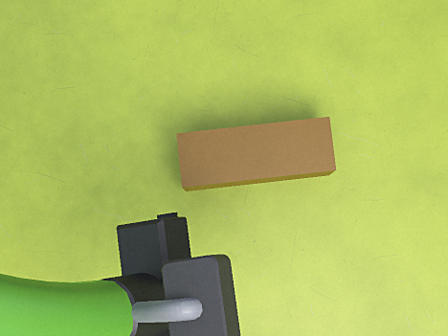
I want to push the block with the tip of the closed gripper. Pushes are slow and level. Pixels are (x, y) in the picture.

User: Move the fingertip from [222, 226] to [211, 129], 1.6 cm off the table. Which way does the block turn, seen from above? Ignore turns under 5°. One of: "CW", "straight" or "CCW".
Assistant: CW
